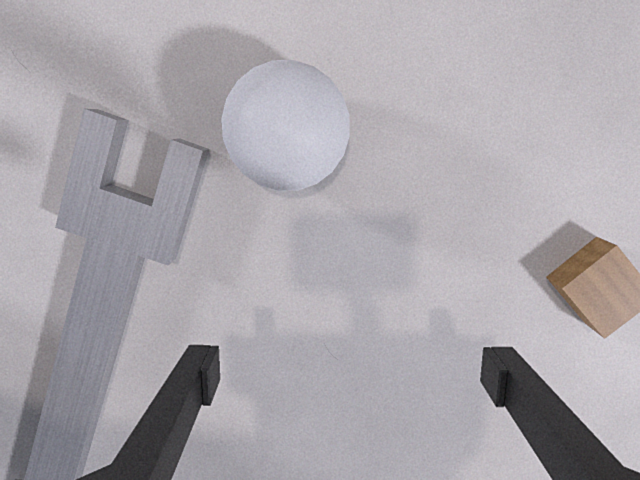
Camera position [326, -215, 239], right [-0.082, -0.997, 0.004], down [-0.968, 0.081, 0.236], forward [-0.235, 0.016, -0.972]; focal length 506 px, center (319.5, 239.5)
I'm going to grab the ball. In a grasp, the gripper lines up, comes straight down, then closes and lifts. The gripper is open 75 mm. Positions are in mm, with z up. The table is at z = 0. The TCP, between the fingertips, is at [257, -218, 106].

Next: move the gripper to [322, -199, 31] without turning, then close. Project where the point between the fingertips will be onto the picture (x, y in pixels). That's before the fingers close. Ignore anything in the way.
[279, 129]

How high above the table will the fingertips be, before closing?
31 mm

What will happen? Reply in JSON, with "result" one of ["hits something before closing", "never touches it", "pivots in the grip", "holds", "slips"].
{"result": "holds"}
